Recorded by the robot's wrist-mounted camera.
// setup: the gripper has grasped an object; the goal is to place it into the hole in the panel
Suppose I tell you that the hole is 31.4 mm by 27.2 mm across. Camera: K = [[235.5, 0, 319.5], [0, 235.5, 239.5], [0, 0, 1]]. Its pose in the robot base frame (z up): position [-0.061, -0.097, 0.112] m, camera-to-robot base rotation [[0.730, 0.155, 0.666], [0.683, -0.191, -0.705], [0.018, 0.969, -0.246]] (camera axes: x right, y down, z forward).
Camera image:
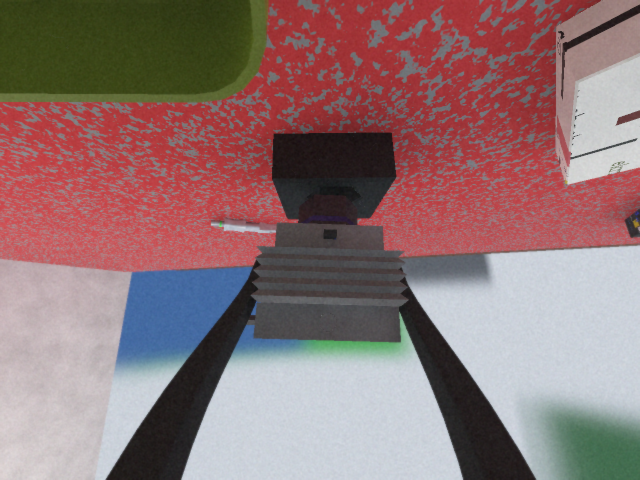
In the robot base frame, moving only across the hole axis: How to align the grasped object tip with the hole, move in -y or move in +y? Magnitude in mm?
3.4 mm -y

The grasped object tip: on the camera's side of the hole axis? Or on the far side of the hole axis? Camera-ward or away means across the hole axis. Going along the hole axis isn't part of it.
Camera's side

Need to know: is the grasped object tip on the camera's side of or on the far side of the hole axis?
Camera's side

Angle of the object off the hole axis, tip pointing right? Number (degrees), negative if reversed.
3

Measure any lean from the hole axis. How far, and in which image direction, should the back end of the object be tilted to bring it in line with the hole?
3° to the right

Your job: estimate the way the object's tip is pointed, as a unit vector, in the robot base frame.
[0.06, 0.01, -1.00]

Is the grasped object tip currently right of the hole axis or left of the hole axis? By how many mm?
3.2 mm left

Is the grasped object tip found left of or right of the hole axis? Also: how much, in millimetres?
3.2 mm left

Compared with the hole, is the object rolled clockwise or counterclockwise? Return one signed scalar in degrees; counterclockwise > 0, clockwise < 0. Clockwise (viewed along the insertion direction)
-1

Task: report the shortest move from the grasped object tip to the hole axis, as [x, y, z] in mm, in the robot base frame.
[8.2, -3.4, 0.0]

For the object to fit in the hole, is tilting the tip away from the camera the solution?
No
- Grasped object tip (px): [328, 206]
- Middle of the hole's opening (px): [333, 198]
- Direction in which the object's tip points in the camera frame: [0.03, -0.96, 0.28]
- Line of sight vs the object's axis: 66 degrees
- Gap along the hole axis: 8.0 mm
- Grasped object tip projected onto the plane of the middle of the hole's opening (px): [327, 192]
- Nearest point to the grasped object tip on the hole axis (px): [334, 211]
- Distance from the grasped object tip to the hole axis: 8.9 mm
